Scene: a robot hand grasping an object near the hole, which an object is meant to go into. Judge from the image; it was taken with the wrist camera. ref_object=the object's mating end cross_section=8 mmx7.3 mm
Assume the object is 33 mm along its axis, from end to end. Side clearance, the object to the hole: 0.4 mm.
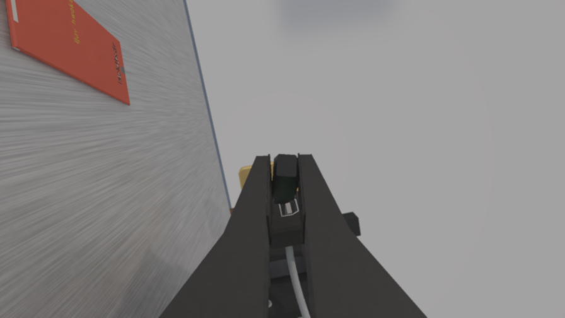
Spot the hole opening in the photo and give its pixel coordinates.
(288, 206)

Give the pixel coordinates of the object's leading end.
(282, 196)

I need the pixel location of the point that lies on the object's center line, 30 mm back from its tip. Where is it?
(286, 168)

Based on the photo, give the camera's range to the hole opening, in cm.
14.5 cm

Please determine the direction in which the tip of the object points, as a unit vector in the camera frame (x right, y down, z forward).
[-0.05, 0.45, 0.89]

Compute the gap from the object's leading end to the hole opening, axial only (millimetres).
10.0 mm

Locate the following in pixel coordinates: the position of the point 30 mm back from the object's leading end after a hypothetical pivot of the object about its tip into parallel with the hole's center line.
(282, 155)

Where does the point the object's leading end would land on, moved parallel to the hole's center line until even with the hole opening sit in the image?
(282, 206)

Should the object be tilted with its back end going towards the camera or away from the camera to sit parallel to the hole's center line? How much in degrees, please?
Away, 11°

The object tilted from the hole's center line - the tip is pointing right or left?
Left

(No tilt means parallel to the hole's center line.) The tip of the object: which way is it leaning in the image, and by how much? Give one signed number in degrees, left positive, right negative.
3°

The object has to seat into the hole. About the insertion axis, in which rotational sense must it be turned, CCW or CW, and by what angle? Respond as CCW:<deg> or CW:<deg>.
CCW:13

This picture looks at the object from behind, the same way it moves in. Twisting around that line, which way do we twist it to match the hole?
Counterclockwise.

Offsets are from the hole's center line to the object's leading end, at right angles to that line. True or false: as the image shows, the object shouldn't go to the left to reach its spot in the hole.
True

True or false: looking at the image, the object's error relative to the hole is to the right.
False
